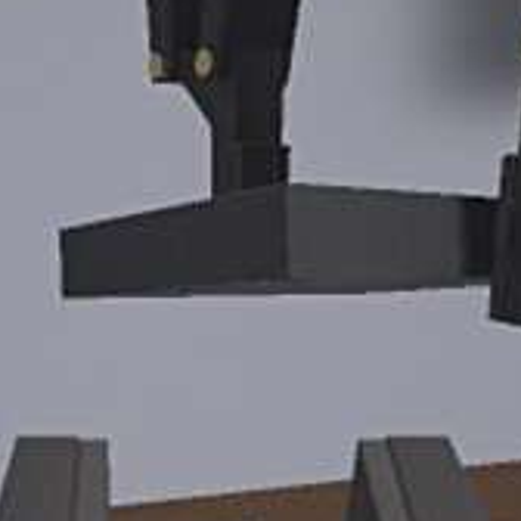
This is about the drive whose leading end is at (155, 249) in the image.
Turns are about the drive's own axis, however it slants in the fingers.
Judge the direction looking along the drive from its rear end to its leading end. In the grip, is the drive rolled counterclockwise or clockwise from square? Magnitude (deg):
clockwise, 11 degrees
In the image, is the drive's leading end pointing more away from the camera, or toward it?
toward
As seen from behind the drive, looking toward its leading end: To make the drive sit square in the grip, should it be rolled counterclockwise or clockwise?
counterclockwise
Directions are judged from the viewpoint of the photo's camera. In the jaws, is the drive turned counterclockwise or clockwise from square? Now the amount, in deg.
counterclockwise, 11 degrees
